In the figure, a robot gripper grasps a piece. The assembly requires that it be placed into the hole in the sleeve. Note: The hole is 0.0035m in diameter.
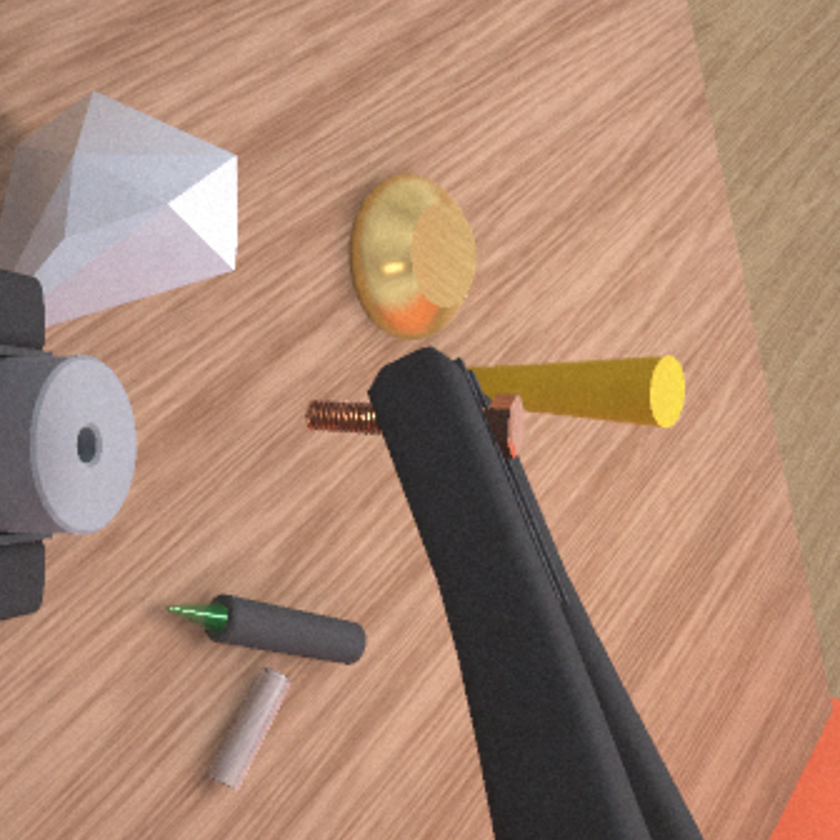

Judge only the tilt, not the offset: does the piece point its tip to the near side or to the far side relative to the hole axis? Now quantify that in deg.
Far side, 1 deg
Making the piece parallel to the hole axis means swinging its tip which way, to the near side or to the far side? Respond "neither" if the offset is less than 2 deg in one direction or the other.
neither
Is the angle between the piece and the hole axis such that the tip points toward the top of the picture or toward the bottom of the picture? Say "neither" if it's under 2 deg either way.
Up
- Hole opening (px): [90, 445]
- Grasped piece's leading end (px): [311, 414]
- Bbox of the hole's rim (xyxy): [79, 427, 100, 462]
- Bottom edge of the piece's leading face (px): [310, 431]
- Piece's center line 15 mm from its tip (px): [474, 424]
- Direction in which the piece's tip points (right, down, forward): [-0.92, -0.06, 0.38]
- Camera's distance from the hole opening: 10.7 cm
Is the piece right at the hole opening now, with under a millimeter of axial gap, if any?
No
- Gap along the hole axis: 24 mm
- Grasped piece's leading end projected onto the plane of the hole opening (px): [87, 417]
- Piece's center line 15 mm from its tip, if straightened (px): [474, 413]
